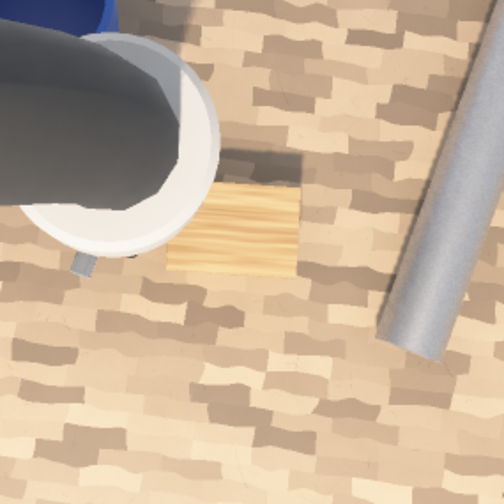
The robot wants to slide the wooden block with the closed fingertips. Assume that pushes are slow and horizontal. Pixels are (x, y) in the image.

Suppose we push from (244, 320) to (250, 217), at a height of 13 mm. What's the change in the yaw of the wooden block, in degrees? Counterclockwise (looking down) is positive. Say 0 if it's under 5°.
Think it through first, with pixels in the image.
In the image, it goes mostly up.
The center of mass is at (232, 229).
The push's line passes right of the center of mass.
Pushing up, right of the center of mass, turns it counterclockwise.
Answer: 24
